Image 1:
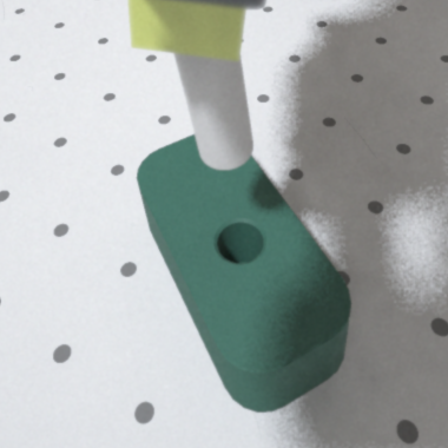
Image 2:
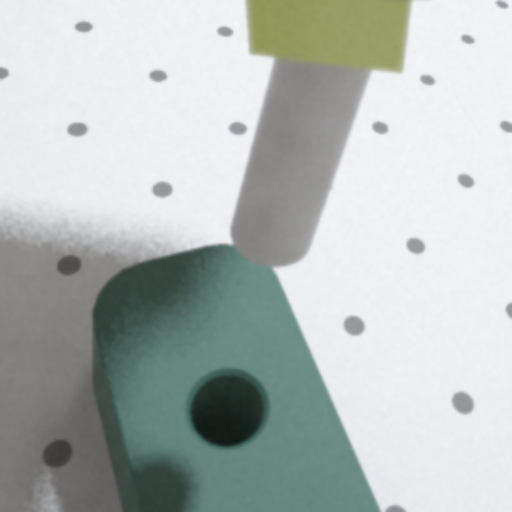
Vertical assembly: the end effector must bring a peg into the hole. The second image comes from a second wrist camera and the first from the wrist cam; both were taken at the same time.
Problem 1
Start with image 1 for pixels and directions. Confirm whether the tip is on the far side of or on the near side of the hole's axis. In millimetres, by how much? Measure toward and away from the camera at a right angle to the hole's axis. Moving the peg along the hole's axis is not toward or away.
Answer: 5.2 mm to the near side
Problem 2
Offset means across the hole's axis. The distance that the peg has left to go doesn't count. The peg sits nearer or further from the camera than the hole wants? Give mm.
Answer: Nearer, 5.2 mm.
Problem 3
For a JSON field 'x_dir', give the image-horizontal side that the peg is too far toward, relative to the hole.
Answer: left
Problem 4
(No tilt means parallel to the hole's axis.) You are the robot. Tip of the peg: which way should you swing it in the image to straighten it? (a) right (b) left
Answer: b
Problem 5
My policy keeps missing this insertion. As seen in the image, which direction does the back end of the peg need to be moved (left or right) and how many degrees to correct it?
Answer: Right, 3 degrees
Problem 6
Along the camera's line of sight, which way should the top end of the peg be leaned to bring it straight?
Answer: Away from the camera
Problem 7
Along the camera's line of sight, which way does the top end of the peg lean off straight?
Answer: Toward the camera
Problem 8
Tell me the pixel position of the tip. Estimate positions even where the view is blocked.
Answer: (227,150)
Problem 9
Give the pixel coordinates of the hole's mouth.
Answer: (240,240)
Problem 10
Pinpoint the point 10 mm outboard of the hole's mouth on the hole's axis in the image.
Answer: (238,219)
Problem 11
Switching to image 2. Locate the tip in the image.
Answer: (269,240)
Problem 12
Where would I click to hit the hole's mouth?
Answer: (228,407)
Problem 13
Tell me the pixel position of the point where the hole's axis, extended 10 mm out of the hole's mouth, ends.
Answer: (234,381)
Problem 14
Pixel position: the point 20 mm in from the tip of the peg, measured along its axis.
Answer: (298,145)
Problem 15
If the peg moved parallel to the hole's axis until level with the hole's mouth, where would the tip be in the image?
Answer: (236,381)
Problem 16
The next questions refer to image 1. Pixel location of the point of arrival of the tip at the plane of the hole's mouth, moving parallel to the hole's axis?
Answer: (237,256)
